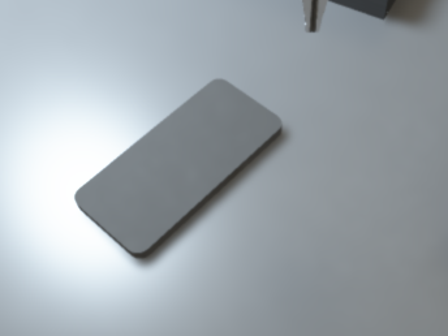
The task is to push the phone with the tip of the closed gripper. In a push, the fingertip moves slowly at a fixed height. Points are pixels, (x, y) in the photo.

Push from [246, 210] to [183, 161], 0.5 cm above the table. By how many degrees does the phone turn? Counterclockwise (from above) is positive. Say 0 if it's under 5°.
0
